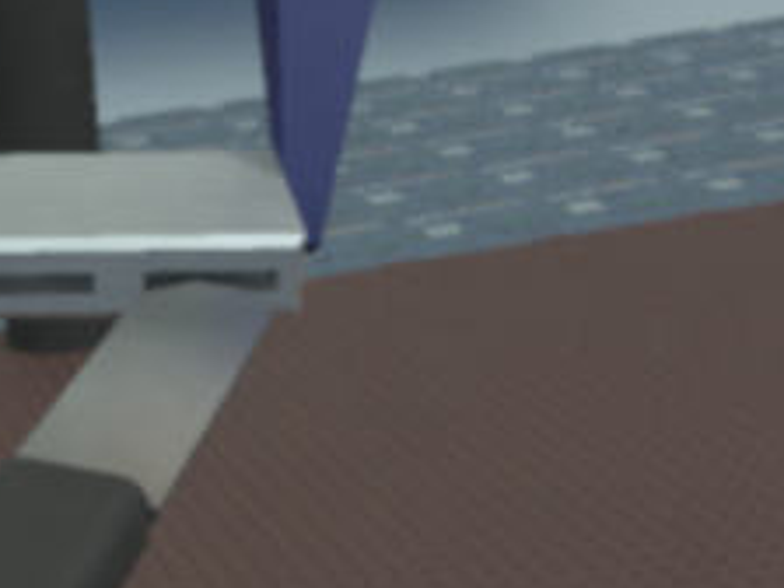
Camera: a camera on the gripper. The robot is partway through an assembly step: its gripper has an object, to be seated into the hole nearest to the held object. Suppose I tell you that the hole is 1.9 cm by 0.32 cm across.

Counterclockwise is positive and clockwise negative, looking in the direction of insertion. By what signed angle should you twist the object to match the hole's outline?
+3°
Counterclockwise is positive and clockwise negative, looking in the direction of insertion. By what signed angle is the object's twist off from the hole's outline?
-3°
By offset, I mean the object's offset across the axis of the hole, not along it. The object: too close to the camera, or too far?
Too close
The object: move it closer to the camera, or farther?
Farther
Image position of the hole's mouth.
(210, 281)
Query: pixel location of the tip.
(219, 288)
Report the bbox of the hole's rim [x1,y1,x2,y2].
[143, 270, 278, 293]
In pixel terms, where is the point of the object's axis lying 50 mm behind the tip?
(112, 448)
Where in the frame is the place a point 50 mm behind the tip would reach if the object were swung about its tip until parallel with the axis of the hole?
(262, 459)
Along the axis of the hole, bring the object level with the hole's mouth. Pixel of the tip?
(212, 258)
